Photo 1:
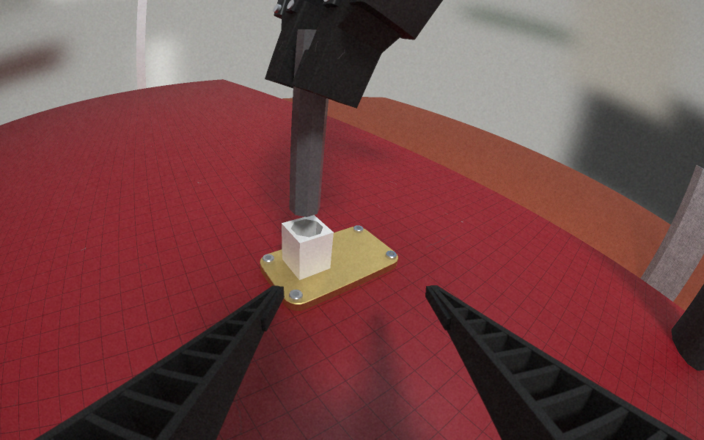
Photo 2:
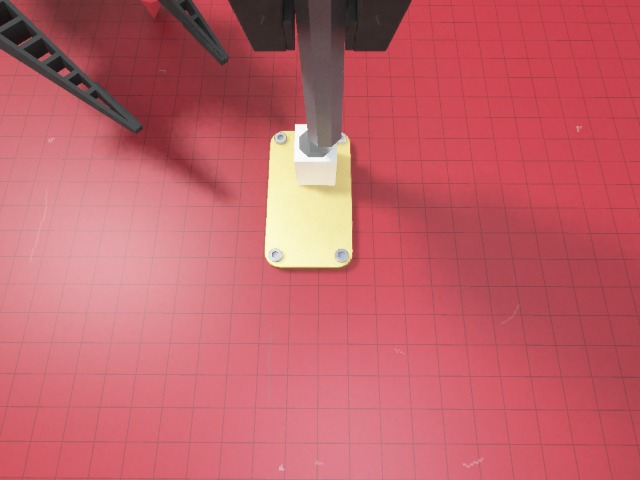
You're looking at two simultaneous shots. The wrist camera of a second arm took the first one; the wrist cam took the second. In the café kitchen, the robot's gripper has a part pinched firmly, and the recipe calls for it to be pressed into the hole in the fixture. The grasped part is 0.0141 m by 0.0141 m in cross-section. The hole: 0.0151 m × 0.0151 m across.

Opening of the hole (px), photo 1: (307, 227)
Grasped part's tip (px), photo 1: (304, 208)
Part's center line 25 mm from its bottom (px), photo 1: (306, 161)
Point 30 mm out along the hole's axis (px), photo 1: (309, 171)
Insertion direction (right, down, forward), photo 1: [-0.11, 0.86, 0.50]
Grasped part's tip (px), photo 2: (324, 132)
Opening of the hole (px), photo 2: (315, 142)
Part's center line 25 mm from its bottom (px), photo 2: (323, 92)
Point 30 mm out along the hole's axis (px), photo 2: (314, 99)
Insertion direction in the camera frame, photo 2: [0.00, 0.31, 0.95]
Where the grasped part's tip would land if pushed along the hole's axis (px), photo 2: (324, 144)
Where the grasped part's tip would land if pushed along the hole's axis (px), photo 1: (304, 223)

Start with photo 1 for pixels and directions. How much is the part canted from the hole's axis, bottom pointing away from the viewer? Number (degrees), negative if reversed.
+2

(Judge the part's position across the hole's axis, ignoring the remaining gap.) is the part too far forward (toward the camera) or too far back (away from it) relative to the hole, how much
too far back, 3.7 mm

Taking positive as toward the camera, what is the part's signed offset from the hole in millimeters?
-3.7 mm

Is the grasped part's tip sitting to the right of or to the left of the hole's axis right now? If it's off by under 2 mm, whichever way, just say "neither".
neither

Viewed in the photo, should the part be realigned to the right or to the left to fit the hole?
Right

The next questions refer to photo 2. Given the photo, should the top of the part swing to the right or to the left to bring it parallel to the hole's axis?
Right

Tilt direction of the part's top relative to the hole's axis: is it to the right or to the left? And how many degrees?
Left, 2°
